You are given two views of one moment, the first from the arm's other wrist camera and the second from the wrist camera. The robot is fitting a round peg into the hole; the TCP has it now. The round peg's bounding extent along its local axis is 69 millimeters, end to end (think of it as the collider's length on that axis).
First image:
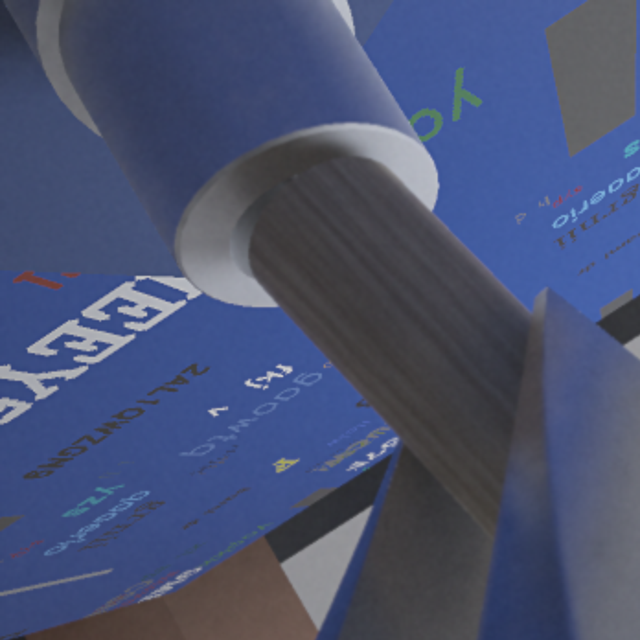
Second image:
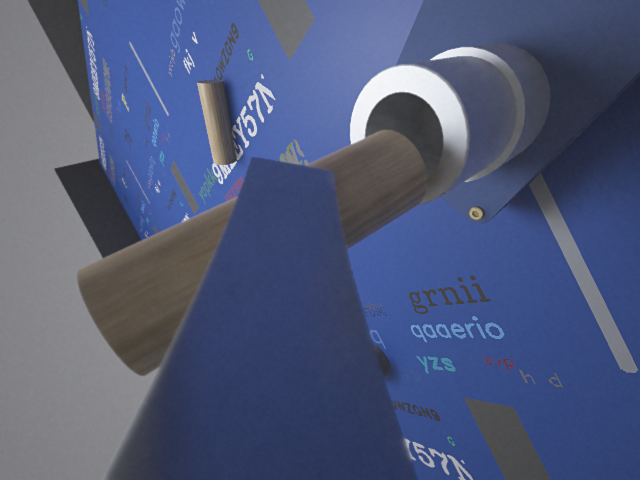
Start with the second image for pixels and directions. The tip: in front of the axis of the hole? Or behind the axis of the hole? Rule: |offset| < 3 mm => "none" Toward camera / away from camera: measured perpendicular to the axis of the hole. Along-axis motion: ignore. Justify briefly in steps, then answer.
The second image: tip at [393, 171], hole at [400, 141]
The first image: tip at [331, 233], hole at [322, 230]
Let g be the gap along the axis, d the offset away from the second image's camera, and s the offset downward in the second image
s ≈ 6.5 mm
In the second image it looks 3.7 mm out along the axis: 0.58 g + 0.81 d - 0.05 s = 3.7
In the first image it looks 0.7 mm out along the axis: 0.85 g - 0.05 d - 0.53 s = 0.7
Solving: g = 5.0 mm, d = 1.4 mm
Answer: none
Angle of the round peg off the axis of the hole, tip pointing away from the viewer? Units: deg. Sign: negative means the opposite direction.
-11
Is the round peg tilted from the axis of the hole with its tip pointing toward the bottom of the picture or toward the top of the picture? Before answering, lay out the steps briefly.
Tip at [393, 171]
50 mm back along its center line: [217, 267]
If it were straight, that would be at [221, 251]
The difference has a component of 16.1 px toward the bottom of the picture
At about 5.39 px/mm, that's 16.1 / 5.39 = 3.0 mm
Its tail end leans asin(3.0 / 50) = 3° that way, so its tip points toward the top of the picture
Answer: Up
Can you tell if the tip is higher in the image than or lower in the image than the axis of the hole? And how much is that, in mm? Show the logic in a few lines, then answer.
Tip at [393, 171], hole at [400, 141]
Gap along the axis ≈ 5.0 mm
Pushed straight in, it lands at [404, 166]
Its miss has a component of 24.6 px toward the bottom of the picture
Scale that way ≈ 3.8 px/mm
Offset = 24.6 / 3.8 = 6.5 mm
Answer: 6.5 mm lower
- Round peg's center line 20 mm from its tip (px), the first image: [437, 344]
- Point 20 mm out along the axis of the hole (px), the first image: [396, 352]
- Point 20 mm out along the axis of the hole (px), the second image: [349, 160]
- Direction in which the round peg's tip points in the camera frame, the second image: [0.80, -0.47, 0.38]
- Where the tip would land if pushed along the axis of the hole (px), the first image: [312, 200]
